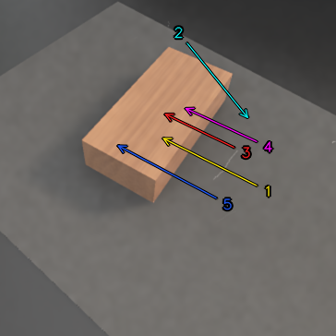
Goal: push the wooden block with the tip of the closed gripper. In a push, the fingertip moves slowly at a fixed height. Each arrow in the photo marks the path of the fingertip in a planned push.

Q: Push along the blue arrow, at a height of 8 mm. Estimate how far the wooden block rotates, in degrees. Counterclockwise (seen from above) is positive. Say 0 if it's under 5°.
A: -34

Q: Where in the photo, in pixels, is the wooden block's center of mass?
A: [161, 117]

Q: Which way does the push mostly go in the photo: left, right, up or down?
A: left

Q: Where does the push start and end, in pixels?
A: From [216, 198] to [118, 145]
